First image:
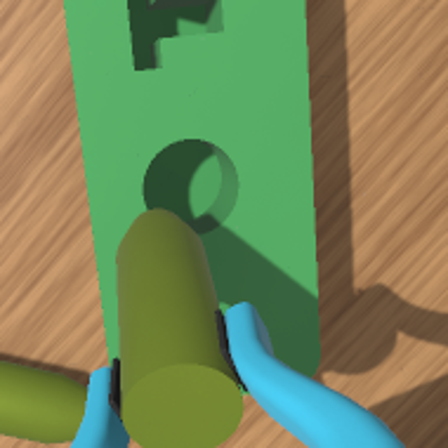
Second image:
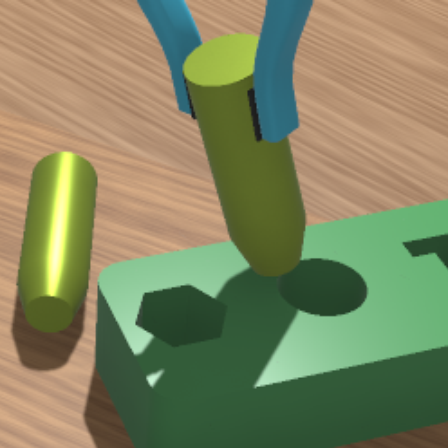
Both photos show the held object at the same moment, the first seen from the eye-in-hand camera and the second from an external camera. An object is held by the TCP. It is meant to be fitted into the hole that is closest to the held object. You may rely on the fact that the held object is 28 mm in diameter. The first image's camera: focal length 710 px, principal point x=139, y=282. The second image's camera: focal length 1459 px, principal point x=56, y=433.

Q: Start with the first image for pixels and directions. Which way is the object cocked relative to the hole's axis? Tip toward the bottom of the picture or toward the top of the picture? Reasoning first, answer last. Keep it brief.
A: Tip at x=157, y=233
50 mm back along its center line: x=169, y=319
If it were straight, that would be at x=178, y=267
The difference has a component of 53.8 px toward the bottom of the picture
At about 3.59 px/mm, that's 53.8 / 3.59 = 15.0 mm
Its tail end leans asin(15.0 / 50) = 17° that way, so its tip points toward the top of the picture
Answer: up
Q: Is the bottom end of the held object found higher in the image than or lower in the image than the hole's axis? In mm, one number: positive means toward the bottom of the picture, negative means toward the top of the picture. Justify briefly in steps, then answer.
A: Tip at x=157, y=233, hole at x=191, y=188
Gap along the axis ≈ 5.3 mm
Pushed straight in, it lands at x=155, y=231
Its miss has a component of 42.2 px toward the bottom of the picture
Scale that way ≈ 2.94 px/mm
Offset = 42.2 / 2.94 = 14.4 mm
Answer: 14.4
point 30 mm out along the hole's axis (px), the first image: x=207, y=200
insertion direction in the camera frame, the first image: [-0.09, -0.25, 0.96]
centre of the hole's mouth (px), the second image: x=322, y=286
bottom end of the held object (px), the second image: x=276, y=259
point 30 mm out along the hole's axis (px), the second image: x=334, y=219
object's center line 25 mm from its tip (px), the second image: x=262, y=206
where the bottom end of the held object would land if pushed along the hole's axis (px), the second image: x=274, y=270
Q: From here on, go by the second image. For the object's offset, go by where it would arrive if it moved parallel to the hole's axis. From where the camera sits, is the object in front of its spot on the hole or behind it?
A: behind
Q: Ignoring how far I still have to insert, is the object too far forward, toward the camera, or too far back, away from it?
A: It's too far back.
